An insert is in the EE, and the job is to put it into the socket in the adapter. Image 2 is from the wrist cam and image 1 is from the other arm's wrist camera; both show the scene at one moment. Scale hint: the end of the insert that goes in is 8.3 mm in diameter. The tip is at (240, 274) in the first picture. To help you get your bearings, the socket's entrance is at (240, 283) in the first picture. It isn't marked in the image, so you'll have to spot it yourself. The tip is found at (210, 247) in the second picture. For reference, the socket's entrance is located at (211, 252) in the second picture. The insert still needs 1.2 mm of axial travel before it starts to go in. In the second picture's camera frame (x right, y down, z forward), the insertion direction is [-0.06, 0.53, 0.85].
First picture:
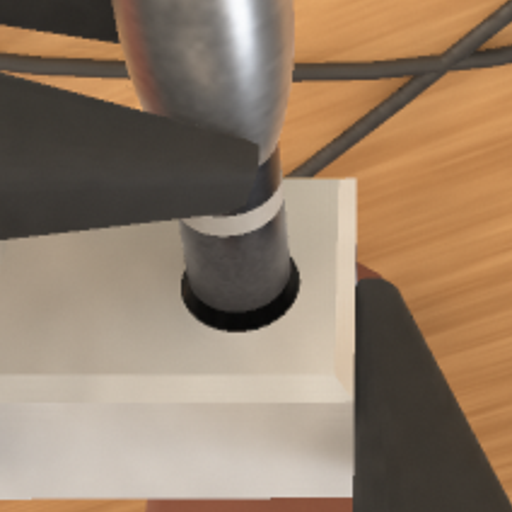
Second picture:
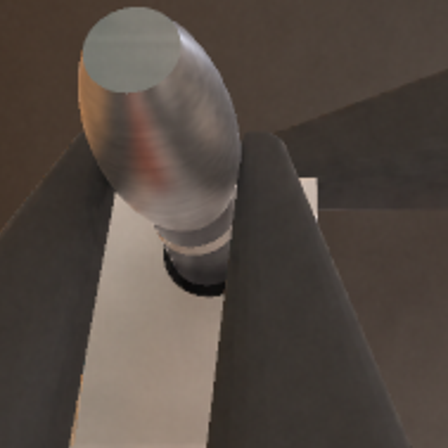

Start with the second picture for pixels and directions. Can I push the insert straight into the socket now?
No. Swing the insert's tail end 4° to the right, pivoting on its tip. Then slide it straight in.
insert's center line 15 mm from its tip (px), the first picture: (222, 138)
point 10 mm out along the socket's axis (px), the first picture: (233, 202)
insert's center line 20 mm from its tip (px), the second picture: (178, 166)
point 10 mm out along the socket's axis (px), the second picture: (203, 211)
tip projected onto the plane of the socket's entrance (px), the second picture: (211, 251)
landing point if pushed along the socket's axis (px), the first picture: (240, 283)
